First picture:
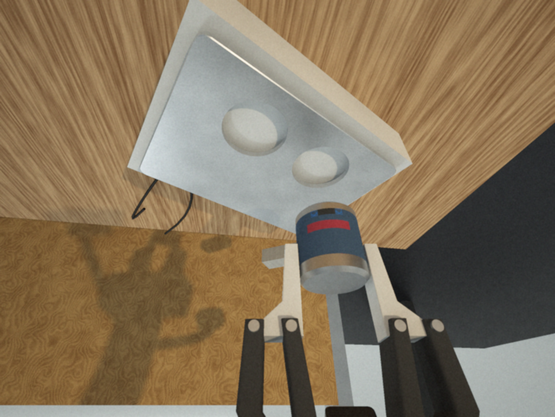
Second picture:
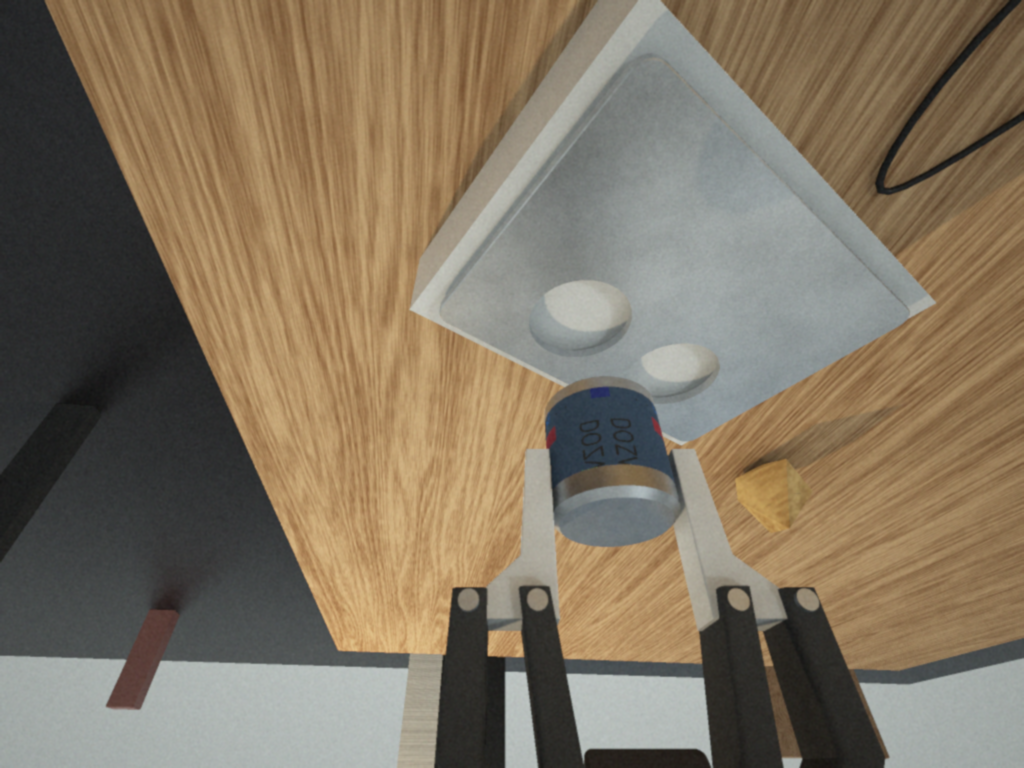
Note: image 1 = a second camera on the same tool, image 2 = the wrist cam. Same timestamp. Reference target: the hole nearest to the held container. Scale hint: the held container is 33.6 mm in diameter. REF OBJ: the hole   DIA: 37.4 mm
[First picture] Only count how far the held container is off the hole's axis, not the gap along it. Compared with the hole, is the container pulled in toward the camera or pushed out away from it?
Pulled in
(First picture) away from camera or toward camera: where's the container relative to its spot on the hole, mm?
toward camera, 1.0 mm
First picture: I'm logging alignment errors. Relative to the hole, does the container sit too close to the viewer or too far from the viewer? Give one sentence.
It sits too close to the viewer.
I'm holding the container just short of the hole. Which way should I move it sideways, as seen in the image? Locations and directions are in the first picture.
Right.
